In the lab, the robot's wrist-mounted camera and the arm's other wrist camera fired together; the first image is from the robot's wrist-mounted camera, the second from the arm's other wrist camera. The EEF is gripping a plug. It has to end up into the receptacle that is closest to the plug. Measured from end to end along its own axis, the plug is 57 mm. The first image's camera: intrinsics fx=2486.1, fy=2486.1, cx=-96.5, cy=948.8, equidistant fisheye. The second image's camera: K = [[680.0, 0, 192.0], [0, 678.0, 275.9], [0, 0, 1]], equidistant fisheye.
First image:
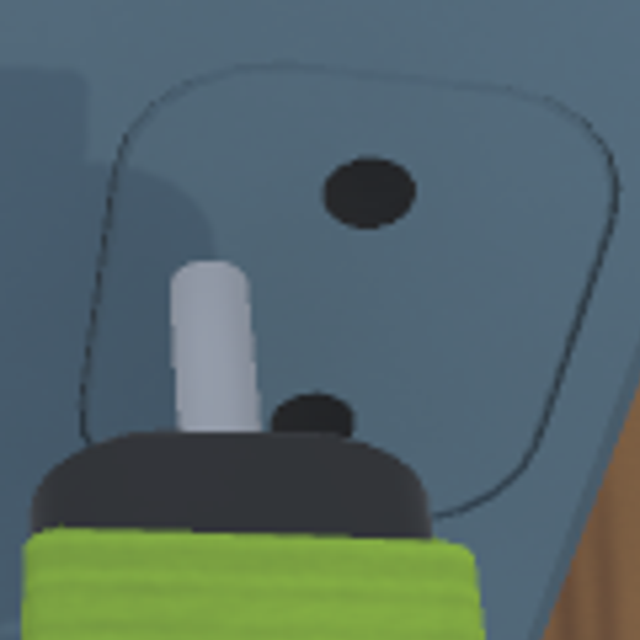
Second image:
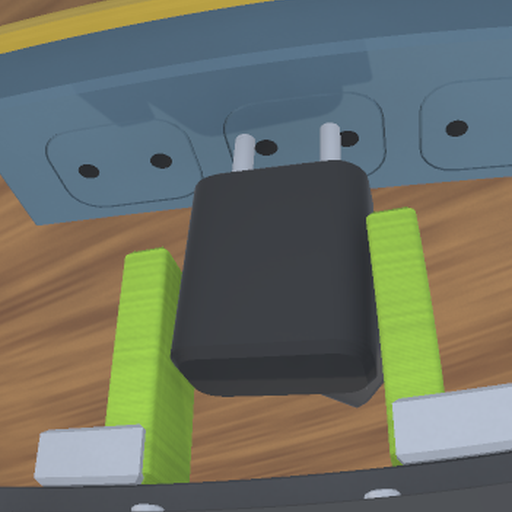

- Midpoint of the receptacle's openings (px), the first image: [340, 313]
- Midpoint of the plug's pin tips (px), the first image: [197, 393]
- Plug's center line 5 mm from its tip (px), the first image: [201, 457]
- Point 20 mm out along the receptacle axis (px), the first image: [366, 564]
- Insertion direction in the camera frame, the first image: [0.04, -0.84, 0.53]
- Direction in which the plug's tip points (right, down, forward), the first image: [0.02, -0.87, 0.49]
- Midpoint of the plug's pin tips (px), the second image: [287, 133]
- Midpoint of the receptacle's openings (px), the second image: [306, 143]
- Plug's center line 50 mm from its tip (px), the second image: [276, 340]
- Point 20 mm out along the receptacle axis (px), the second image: [309, 210]
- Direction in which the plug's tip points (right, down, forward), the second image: [0.12, -0.85, 0.51]
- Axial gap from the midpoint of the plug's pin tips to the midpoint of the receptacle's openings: 4 mm
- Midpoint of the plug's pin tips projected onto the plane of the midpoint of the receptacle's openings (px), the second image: [286, 119]
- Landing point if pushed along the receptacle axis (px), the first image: [194, 341]
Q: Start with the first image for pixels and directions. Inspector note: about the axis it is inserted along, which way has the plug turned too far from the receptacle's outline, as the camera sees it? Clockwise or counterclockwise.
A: counterclockwise
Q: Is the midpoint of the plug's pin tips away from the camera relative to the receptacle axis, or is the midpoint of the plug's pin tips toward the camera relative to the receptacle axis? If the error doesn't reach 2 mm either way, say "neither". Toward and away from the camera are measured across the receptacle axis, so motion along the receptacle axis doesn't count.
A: neither
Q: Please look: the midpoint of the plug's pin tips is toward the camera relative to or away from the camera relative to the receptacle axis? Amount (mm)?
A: Away, 1 mm
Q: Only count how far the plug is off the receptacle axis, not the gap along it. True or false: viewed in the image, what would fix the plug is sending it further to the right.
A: True
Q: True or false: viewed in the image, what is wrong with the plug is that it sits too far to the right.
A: False
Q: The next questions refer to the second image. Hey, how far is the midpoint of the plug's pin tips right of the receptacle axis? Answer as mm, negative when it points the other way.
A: -4
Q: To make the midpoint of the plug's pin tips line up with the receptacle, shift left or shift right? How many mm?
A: Right, 4 mm
